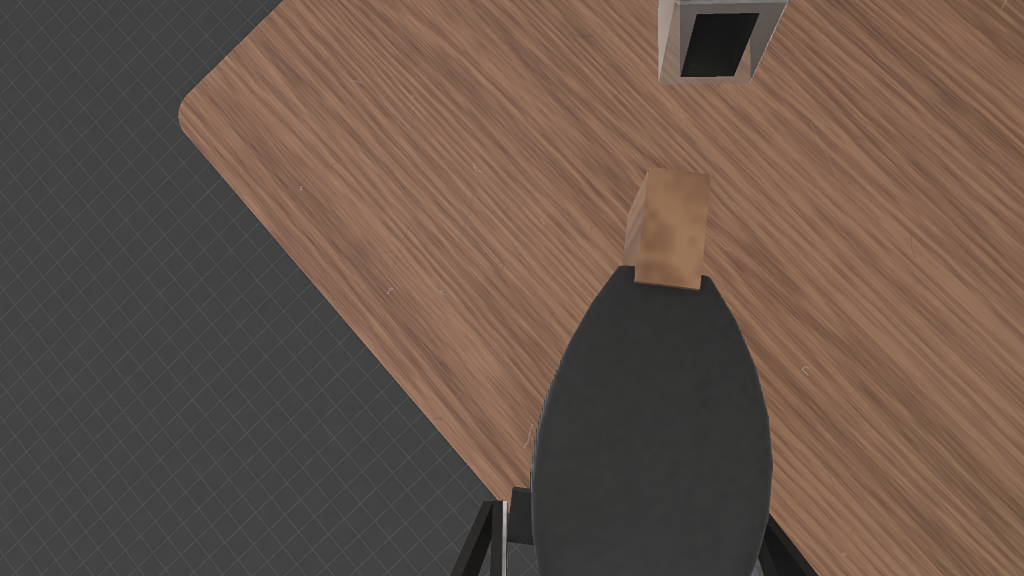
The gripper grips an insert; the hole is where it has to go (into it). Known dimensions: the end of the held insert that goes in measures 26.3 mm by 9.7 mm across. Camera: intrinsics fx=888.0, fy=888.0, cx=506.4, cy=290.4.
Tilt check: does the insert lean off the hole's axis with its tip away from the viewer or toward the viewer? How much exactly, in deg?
2° away
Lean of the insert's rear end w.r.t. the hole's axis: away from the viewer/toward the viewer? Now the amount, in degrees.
2° toward
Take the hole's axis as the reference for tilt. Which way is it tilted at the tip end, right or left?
right
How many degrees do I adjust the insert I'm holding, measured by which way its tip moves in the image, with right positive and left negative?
-6°
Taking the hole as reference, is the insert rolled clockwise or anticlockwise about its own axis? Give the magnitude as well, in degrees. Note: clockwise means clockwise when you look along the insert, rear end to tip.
4° clockwise
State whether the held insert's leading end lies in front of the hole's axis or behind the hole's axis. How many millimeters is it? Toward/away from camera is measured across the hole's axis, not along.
8 mm in front
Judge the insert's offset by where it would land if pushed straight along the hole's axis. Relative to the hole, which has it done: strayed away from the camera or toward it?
toward
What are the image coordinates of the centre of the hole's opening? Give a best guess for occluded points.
[716, 47]
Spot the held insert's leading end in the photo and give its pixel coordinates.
[666, 192]
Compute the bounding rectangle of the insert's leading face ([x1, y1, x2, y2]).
[630, 166, 709, 214]
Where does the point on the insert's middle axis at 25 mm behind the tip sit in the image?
[650, 337]
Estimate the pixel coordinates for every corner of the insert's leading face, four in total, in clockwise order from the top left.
[649, 166], [709, 174], [680, 214], [630, 207]
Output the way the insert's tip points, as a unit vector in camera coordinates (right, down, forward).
[0.13, -0.98, 0.16]
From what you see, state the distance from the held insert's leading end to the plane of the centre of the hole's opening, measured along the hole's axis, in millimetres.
29
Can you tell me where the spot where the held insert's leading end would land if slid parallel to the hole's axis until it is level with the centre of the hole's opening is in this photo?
[665, 31]
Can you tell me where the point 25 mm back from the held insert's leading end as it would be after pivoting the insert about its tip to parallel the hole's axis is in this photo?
[667, 339]
